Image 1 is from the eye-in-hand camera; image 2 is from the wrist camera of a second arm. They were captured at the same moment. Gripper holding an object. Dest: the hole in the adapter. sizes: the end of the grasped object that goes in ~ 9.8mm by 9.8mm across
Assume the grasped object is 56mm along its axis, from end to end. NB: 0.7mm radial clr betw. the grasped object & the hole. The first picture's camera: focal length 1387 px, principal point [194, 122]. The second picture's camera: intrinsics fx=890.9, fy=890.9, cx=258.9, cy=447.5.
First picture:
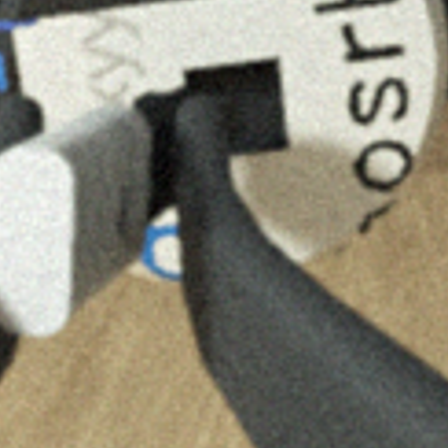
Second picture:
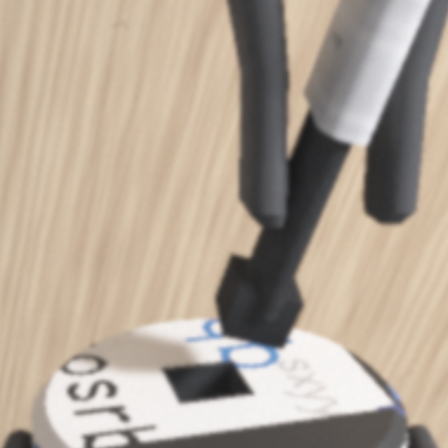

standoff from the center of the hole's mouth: 9.0 mm
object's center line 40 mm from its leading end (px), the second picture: [357, 60]

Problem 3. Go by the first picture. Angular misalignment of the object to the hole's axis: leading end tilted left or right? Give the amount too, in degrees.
right, 13°

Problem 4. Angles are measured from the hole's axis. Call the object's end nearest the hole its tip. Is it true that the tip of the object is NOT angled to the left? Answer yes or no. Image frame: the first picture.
yes
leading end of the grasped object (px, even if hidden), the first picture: [191, 135]

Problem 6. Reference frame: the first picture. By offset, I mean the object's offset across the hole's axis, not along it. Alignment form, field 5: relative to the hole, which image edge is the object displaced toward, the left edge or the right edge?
Left edge

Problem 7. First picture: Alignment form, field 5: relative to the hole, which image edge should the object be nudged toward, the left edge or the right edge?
Right edge
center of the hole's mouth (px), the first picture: [236, 109]
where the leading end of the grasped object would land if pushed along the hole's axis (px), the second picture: [245, 378]

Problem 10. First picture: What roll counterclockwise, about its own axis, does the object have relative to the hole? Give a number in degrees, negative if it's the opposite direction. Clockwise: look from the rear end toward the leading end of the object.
-9

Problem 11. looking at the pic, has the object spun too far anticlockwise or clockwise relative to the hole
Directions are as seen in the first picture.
clockwise
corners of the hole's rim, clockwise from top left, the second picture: [162, 368], [231, 360], [253, 394], [180, 403]
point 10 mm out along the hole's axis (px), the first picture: [243, 136]
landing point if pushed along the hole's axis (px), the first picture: [187, 111]
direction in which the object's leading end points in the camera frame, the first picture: [0.22, -0.14, 0.97]
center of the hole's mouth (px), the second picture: [207, 381]
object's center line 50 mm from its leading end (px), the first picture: [53, 226]
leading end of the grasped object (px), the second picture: [247, 325]

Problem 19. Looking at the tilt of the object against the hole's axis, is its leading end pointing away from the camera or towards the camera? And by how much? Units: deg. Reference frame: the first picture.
away, 13°

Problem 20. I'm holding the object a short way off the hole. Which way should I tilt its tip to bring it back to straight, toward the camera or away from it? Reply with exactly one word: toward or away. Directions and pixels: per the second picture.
toward

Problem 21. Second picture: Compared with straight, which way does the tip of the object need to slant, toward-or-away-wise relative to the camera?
Toward the camera
